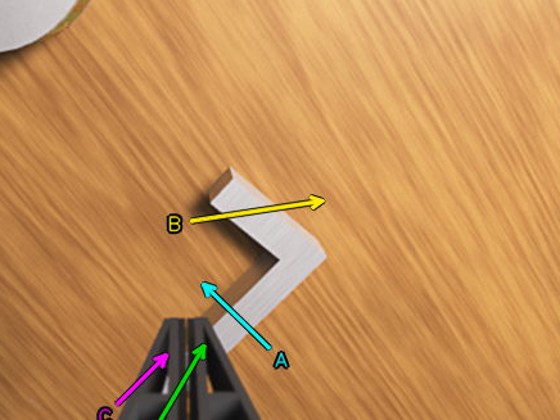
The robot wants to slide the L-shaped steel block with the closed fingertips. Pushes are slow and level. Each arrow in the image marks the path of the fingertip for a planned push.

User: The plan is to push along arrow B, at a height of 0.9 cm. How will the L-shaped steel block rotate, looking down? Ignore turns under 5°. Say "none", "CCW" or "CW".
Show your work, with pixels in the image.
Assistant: The push goes from [191, 220] to [322, 201].
In the image, it goes mostly right.
The center of mass is at [239, 286].
The push's line passes above the center of mass.
Pushing right, above the center of mass, turns it clockwise.
Answer: CW
